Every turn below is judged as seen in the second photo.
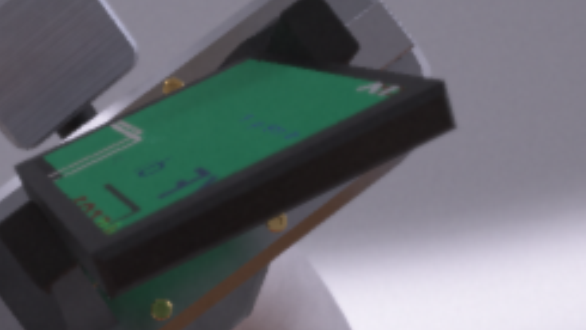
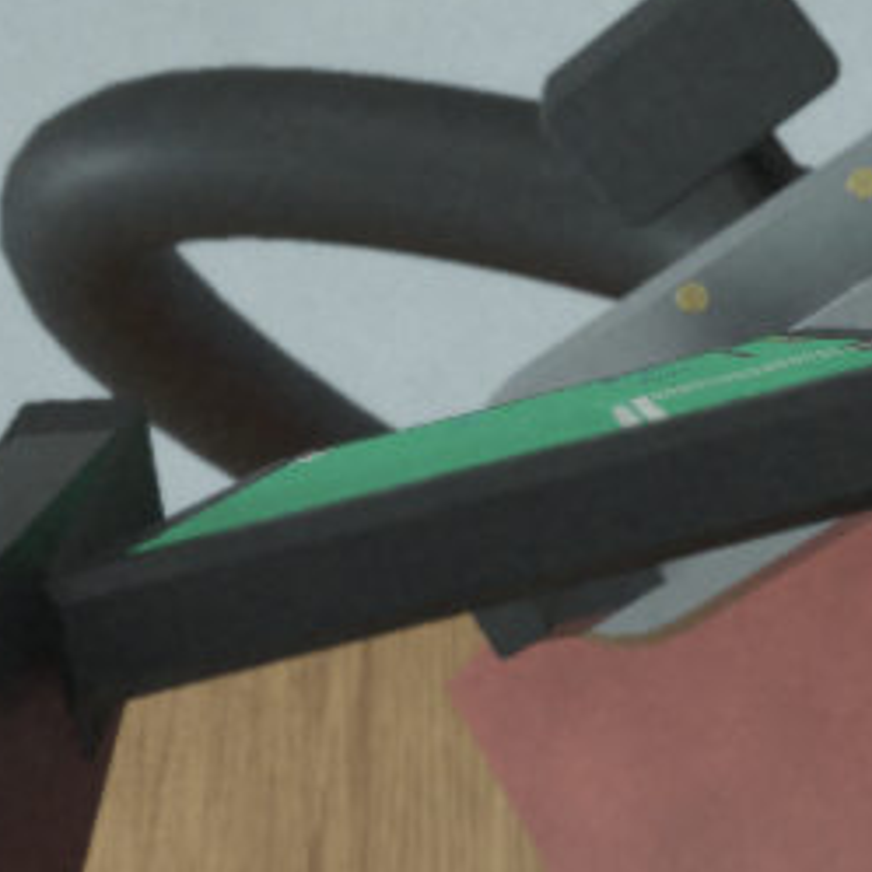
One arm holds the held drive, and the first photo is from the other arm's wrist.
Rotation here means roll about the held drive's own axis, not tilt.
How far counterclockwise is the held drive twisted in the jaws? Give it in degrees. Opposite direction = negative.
11

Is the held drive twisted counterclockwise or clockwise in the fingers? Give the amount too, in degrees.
Counterclockwise, 11 deg
